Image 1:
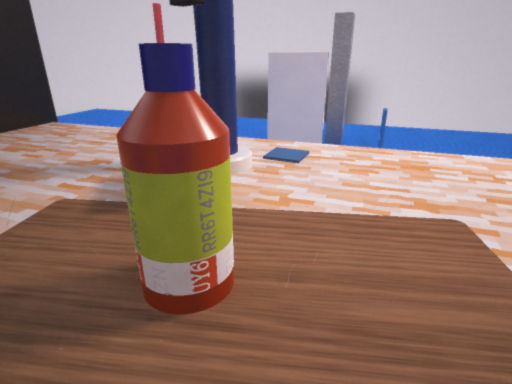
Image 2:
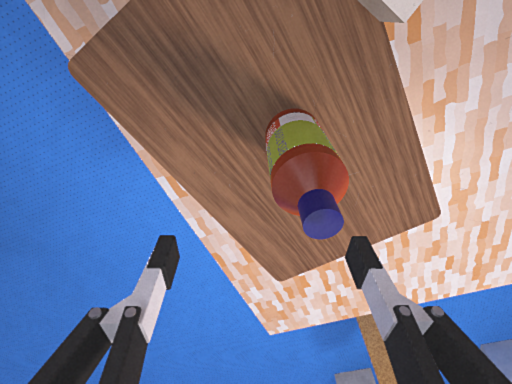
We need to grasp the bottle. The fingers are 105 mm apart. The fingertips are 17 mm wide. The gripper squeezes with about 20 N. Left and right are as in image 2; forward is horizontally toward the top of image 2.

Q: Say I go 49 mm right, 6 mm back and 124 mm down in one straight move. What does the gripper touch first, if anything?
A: Nothing
